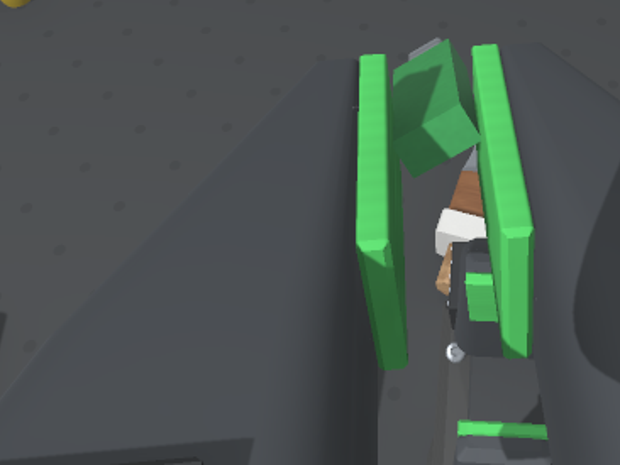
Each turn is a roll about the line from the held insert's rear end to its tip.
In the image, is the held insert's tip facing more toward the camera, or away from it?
away
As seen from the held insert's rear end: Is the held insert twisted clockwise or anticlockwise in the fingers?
anticlockwise
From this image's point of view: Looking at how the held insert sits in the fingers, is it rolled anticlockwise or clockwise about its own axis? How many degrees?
26° anticlockwise
